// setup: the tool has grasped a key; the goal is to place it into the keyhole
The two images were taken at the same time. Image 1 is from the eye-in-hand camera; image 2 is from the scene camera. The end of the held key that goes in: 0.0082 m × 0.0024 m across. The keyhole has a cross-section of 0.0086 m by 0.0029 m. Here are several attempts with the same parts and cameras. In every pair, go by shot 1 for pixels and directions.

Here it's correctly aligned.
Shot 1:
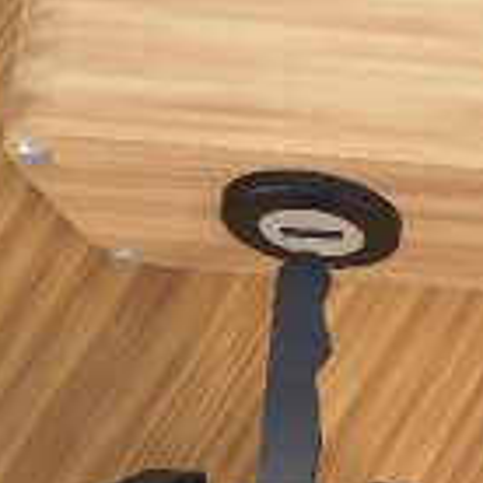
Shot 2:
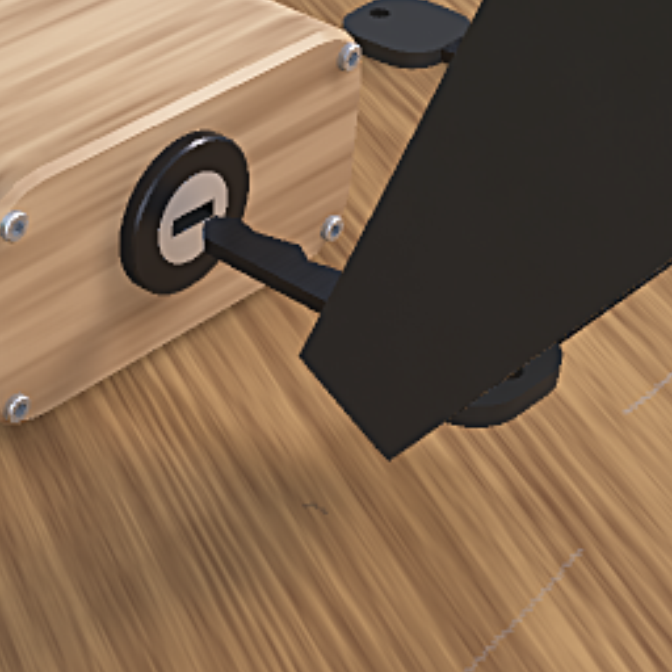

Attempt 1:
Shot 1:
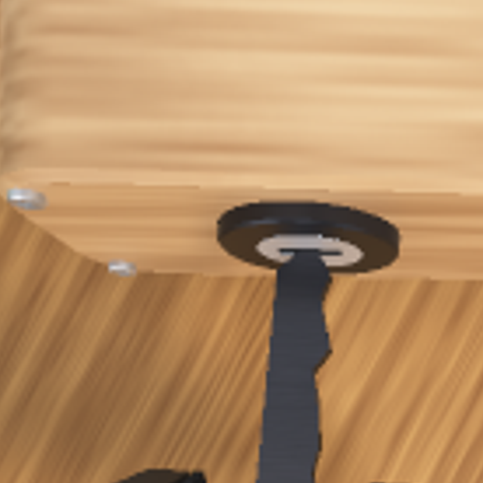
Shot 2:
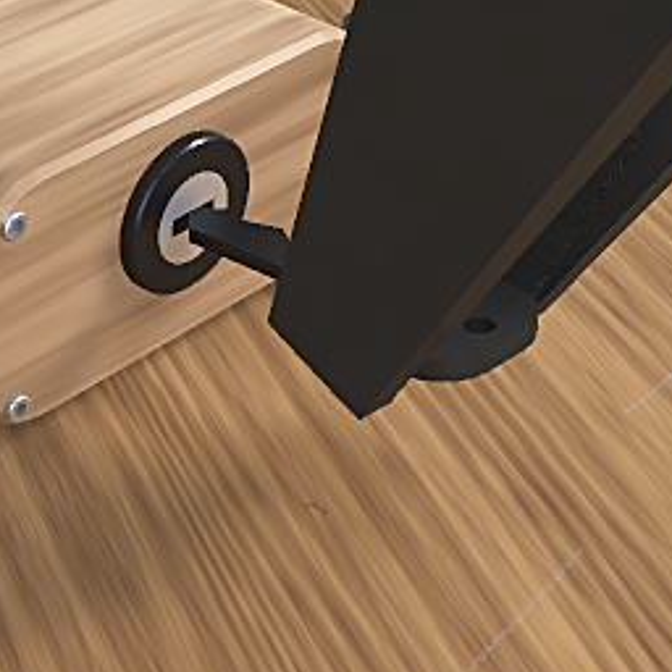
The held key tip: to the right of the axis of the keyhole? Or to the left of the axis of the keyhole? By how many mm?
0.0 mm

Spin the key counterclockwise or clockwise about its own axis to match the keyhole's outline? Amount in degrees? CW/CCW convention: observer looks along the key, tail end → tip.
0°

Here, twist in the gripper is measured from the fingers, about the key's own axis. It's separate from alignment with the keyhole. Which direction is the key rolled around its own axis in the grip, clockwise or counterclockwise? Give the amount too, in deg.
0°

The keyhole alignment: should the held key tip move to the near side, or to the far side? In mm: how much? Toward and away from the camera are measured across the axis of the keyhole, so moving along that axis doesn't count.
far side, 0.1 mm

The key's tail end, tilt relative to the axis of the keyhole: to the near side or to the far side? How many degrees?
near side, 7°
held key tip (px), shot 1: x=310, y=254

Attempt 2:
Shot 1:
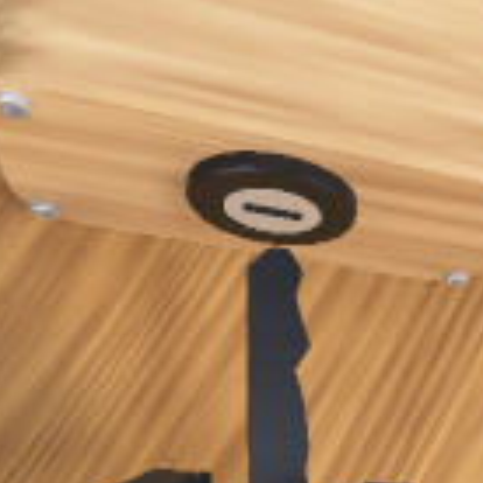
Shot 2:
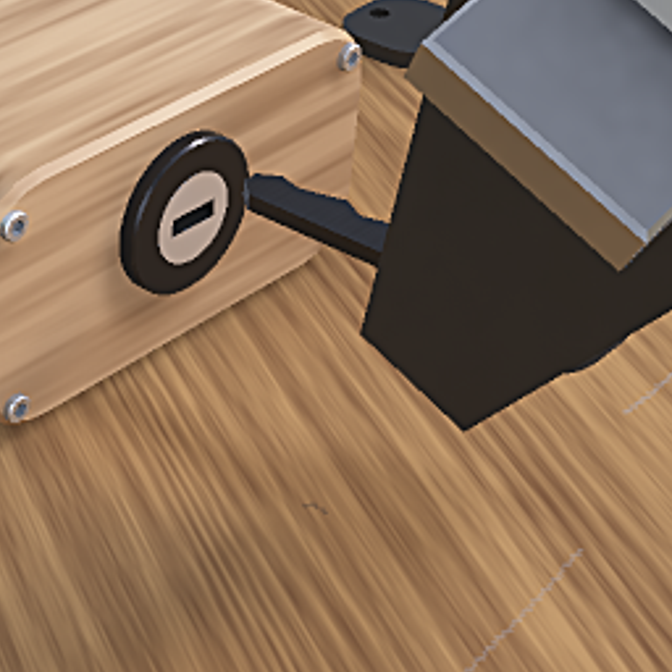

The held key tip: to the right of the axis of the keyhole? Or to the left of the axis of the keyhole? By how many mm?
right, 1.0 mm

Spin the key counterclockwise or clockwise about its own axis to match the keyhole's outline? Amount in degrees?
counterclockwise, 3°

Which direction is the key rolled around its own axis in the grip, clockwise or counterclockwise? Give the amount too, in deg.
clockwise, 22°

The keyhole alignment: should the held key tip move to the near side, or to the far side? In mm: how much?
far side, 9.8 mm

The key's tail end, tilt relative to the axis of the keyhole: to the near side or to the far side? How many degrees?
0°
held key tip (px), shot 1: x=277, y=250

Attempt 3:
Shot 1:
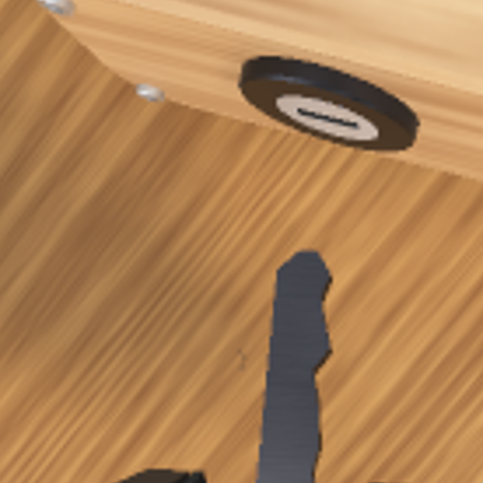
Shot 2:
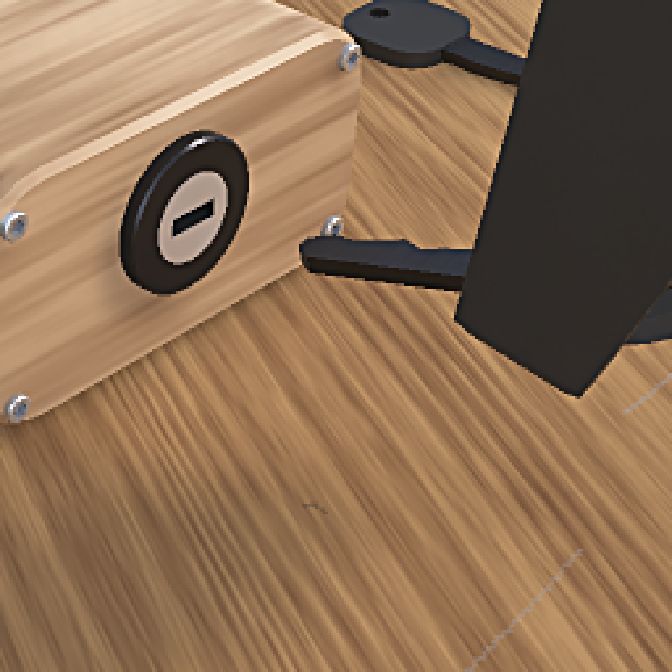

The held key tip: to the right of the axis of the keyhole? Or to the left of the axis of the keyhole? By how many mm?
right, 1.5 mm

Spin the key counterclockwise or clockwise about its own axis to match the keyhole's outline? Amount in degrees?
0°

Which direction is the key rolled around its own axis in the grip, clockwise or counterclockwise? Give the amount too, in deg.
0°

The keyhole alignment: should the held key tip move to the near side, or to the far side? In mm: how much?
far side, 2.8 mm

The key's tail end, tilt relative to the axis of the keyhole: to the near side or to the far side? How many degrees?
near side, 16°
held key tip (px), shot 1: x=310, y=254

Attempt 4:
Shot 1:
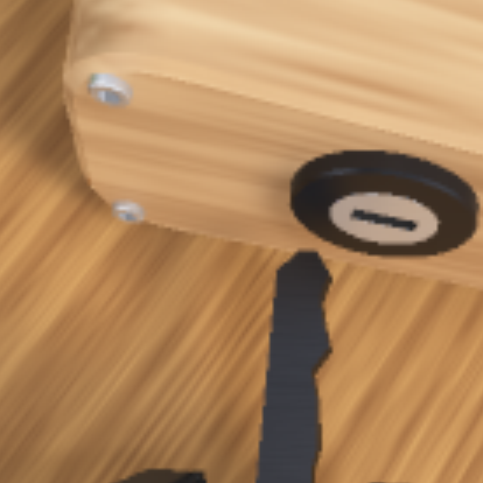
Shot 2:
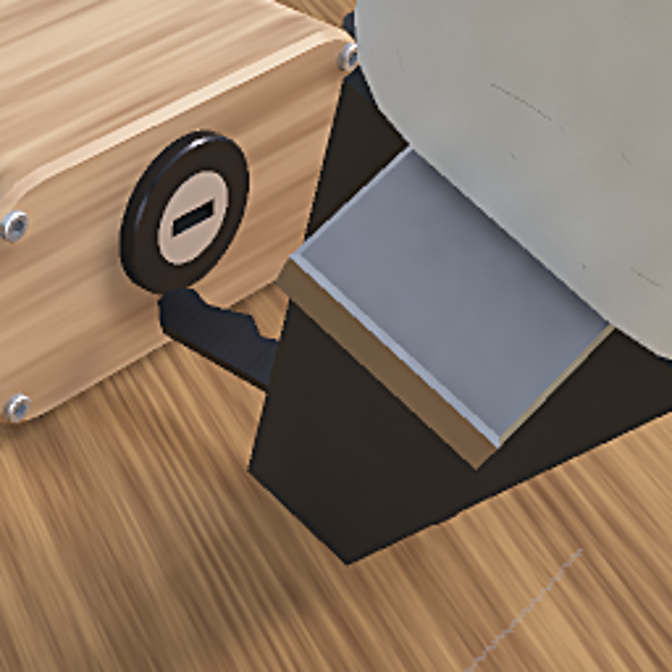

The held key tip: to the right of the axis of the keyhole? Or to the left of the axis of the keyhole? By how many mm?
left, 9.4 mm

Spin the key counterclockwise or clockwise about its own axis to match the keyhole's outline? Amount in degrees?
clockwise, 22°

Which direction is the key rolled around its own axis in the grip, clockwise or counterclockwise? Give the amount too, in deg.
counterclockwise, 5°

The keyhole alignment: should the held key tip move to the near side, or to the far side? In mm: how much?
near side, 7.7 mm

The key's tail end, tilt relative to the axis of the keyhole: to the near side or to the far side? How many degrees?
0°
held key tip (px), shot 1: x=310, y=254
